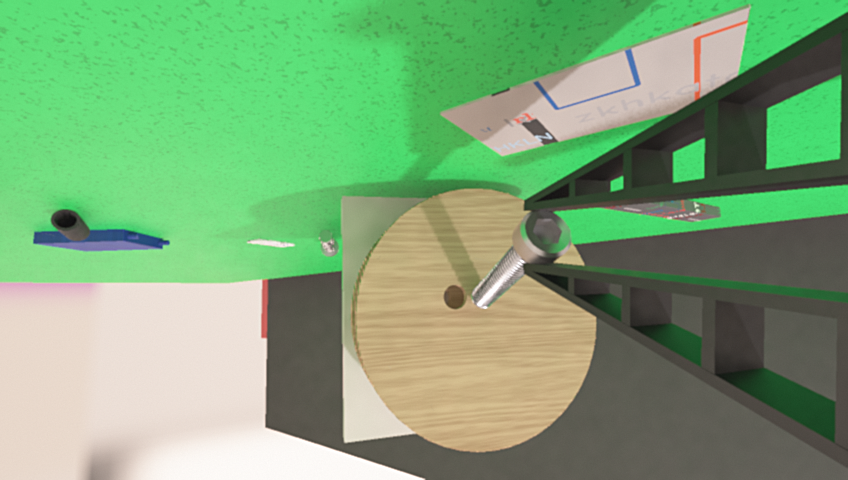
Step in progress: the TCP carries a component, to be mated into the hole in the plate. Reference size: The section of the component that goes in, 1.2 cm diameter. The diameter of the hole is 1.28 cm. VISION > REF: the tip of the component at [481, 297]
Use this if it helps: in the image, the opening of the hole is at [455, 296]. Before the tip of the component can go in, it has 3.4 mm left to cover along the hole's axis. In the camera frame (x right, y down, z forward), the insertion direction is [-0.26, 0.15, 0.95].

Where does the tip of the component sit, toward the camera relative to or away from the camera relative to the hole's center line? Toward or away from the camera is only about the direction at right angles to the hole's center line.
away

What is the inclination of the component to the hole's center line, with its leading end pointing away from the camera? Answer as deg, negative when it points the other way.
5

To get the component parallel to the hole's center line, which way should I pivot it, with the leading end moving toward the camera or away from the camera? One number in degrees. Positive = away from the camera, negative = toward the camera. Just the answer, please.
-5
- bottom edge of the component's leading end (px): [483, 308]
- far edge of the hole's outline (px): [466, 296]
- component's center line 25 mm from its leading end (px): [497, 282]
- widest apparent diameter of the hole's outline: 25 px
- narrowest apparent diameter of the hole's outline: 23 px
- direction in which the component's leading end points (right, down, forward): [-0.15, 0.42, 0.89]
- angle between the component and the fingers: 27°
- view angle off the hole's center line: 19°
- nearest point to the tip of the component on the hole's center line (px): [457, 296]
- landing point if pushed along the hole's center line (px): [479, 297]
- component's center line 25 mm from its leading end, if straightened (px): [503, 297]
